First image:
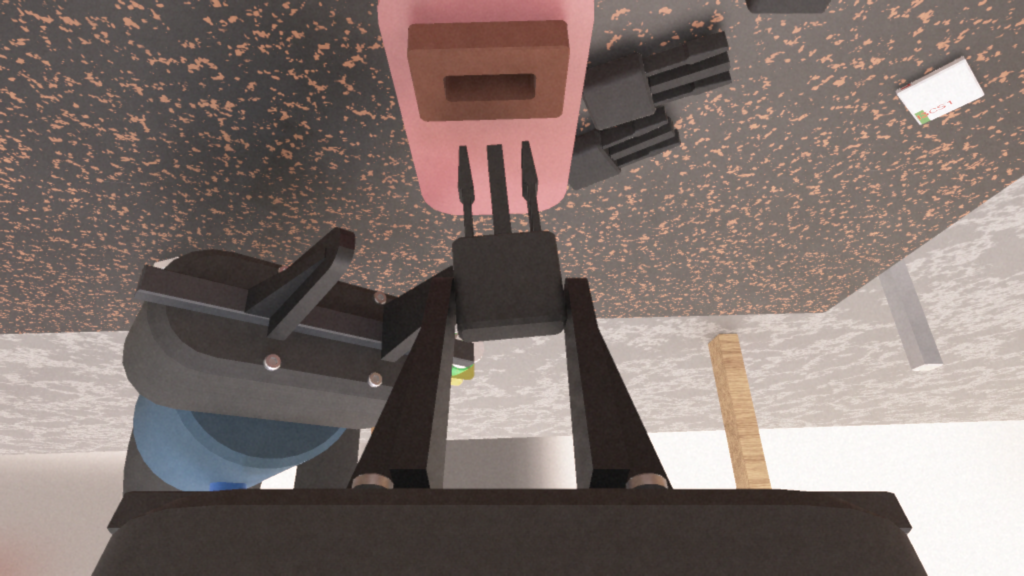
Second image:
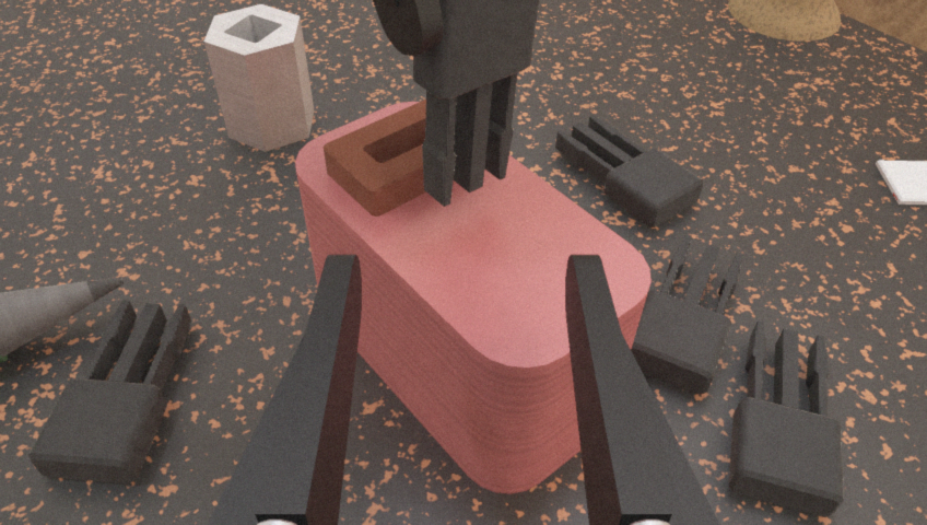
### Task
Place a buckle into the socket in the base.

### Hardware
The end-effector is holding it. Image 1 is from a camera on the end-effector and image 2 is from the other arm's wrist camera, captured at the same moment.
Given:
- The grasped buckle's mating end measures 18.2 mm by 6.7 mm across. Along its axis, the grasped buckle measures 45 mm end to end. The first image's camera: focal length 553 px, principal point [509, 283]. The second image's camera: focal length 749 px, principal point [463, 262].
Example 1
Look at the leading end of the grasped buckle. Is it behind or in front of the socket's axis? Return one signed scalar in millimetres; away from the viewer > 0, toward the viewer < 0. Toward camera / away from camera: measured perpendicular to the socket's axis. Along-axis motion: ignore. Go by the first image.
19.9

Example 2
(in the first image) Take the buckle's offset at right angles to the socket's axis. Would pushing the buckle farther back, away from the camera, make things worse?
Yes

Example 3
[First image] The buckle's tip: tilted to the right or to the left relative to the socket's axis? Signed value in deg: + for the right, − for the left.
-3

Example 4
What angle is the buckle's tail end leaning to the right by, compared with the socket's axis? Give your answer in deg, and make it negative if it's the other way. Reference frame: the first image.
3

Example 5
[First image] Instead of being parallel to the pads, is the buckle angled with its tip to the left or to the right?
Left

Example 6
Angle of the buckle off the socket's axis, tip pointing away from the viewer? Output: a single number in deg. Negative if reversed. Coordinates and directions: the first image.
1
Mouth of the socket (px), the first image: [490, 88]
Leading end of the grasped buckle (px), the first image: [494, 152]
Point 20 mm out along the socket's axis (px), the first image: [492, 168]
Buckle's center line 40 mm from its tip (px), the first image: [510, 307]
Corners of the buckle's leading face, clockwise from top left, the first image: [458, 145], [529, 140], [528, 158], [461, 163]
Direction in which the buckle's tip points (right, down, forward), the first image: [-0.09, -0.90, 0.43]
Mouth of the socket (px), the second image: [405, 139]
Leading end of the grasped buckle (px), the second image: [465, 183]
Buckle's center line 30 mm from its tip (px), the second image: [475, 47]
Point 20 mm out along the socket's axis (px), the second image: [402, 57]
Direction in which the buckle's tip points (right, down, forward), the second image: [-0.05, 0.72, 0.69]
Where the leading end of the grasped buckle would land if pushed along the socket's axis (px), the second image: [465, 185]
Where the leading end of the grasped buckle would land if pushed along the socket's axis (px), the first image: [494, 150]
